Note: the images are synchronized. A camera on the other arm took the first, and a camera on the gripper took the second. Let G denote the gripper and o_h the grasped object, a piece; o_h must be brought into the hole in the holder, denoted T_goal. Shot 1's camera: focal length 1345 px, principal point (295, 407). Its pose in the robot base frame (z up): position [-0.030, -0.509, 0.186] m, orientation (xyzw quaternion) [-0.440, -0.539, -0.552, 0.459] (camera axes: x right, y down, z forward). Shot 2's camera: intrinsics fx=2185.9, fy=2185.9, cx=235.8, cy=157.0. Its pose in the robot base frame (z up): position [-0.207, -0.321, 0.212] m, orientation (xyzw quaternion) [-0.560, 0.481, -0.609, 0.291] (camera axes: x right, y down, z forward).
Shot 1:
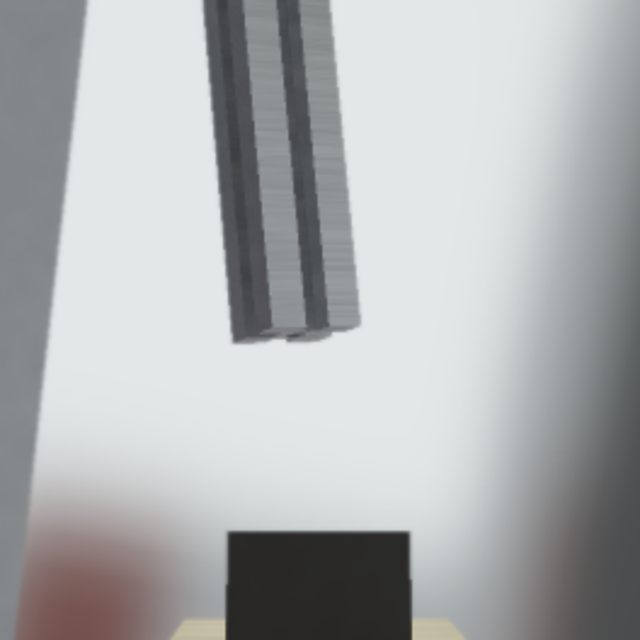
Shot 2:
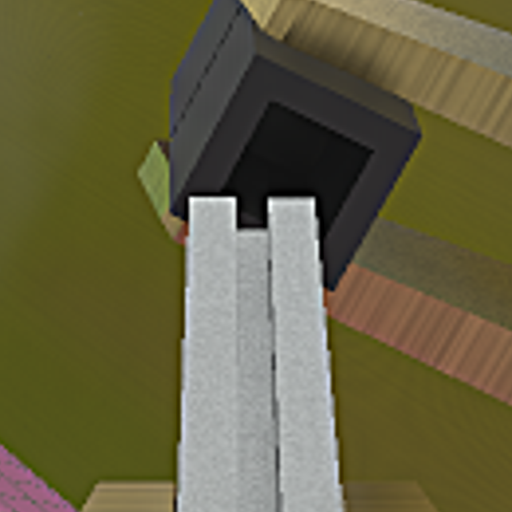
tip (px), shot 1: (295, 335)
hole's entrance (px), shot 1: (317, 533)
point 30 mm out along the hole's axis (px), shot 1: (316, 233)
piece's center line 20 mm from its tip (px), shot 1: (278, 145)
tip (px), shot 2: (250, 254)
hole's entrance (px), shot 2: (295, 174)
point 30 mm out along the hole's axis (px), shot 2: (314, 298)
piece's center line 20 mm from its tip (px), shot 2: (252, 374)
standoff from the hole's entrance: 20 mm
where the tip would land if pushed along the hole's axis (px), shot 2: (243, 174)
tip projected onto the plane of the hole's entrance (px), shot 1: (295, 534)
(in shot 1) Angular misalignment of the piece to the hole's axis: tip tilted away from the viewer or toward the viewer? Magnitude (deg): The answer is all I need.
away, 1°
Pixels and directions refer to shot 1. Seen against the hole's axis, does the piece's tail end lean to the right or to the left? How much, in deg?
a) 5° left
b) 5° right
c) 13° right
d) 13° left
a
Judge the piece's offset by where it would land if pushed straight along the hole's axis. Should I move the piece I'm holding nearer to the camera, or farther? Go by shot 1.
I should move it nearer.
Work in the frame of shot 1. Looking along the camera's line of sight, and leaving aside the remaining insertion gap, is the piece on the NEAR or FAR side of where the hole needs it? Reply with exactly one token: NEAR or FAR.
FAR
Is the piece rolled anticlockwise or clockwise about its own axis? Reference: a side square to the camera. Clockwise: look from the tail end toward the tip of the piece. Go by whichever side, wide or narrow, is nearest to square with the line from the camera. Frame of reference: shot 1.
anticlockwise
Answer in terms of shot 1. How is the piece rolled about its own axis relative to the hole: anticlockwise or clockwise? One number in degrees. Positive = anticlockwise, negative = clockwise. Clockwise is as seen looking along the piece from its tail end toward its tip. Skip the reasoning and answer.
26
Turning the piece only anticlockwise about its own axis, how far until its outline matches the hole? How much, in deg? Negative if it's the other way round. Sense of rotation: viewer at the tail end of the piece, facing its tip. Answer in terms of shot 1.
-26
